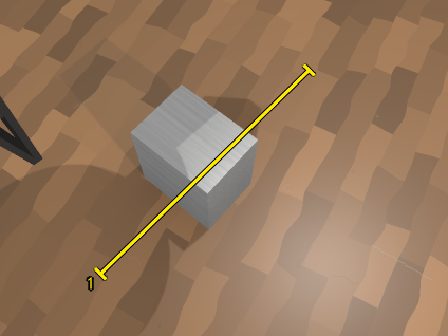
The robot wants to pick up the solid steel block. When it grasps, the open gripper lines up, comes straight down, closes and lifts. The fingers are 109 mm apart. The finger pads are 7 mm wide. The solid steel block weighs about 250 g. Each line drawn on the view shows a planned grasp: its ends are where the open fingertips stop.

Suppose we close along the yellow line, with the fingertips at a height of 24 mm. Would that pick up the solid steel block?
Yes.
